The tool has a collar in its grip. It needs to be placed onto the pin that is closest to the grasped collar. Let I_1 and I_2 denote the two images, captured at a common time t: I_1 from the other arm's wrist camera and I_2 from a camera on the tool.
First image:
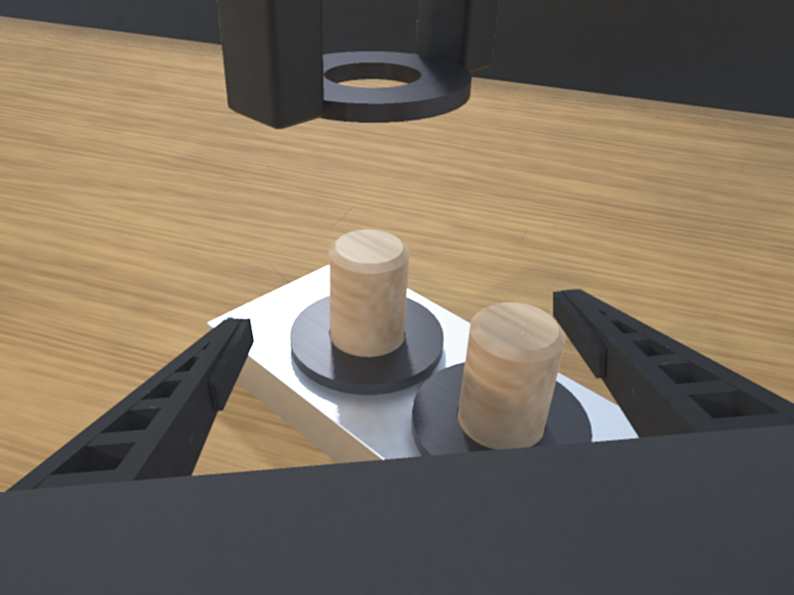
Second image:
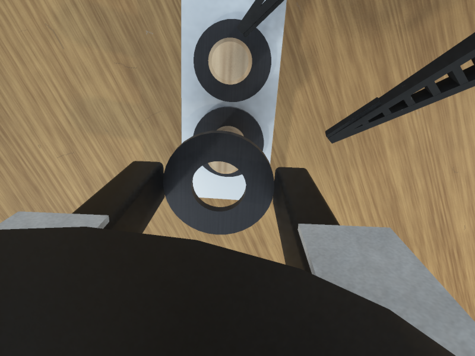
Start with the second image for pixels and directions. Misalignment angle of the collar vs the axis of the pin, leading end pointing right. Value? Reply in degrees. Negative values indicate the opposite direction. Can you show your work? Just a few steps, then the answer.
Leading end at (219, 183)
10 mm back along its center line: (217, 192)
If it were straight, that would be at (217, 191)
The difference has a component of 0.2 px right
At about 2.4 px/mm, that's 0.2 / 2.4 = 0.1 mm
Its tail end leans asin(0.1 / 10) = 1° that way, so its leading end points left
So: -1
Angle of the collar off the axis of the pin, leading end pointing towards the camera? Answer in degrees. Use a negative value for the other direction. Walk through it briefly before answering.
If it were straight, the collar would be seen about 22° from end-on
It's seen about 24° from end-on
Its tail end leans 24 - 22 = 2° away from the camera, so its leading end points towards the camera
So: 2
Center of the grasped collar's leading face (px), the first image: (372, 92)
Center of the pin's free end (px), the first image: (369, 245)
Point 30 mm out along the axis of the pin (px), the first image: (371, 145)
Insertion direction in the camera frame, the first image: [-0.05, 0.82, 0.57]
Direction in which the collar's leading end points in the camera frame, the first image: [-0.01, 0.84, 0.55]
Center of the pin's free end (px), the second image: (225, 156)
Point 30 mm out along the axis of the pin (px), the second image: (221, 173)
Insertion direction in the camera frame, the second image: [0.02, -0.34, 0.94]
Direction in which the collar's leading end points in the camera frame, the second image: [0.02, -0.38, 0.92]
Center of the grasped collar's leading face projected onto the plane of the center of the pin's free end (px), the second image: (225, 156)
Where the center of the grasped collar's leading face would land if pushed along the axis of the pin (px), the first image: (369, 245)
